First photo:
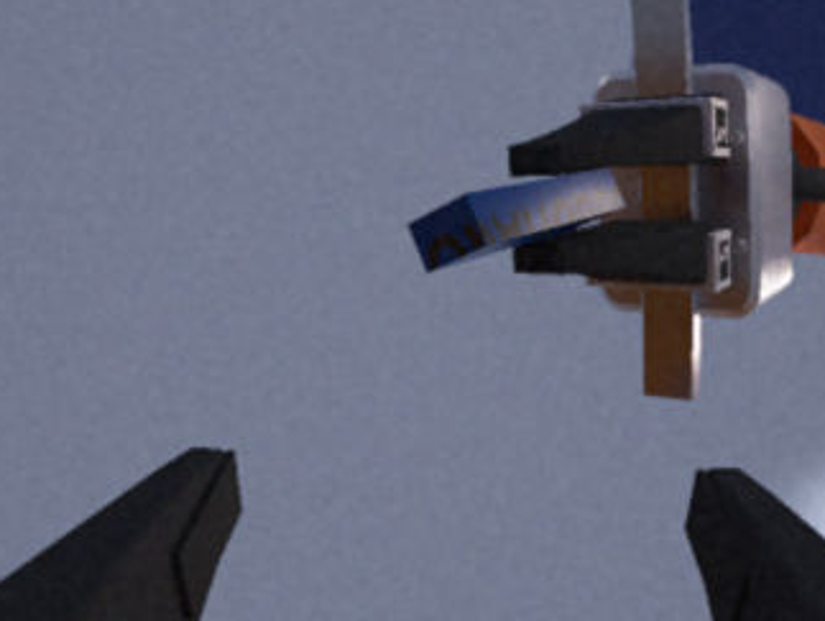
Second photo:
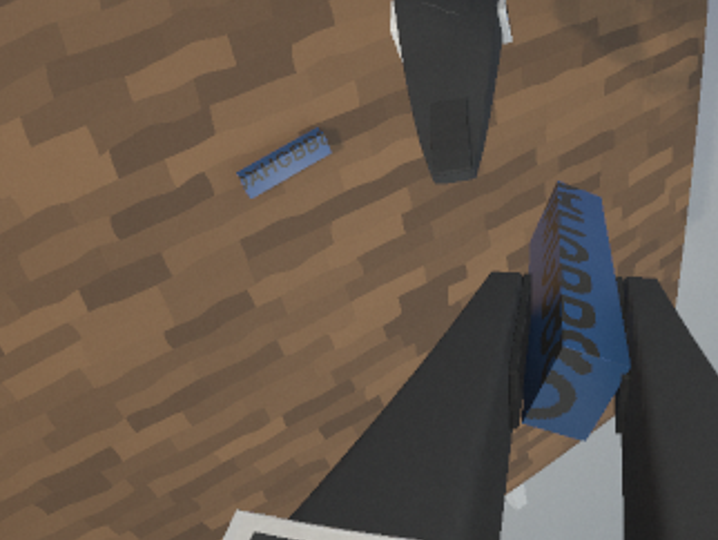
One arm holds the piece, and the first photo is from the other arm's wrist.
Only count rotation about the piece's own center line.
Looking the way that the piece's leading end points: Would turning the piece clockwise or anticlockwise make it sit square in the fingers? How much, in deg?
anticlockwise, 21.3°
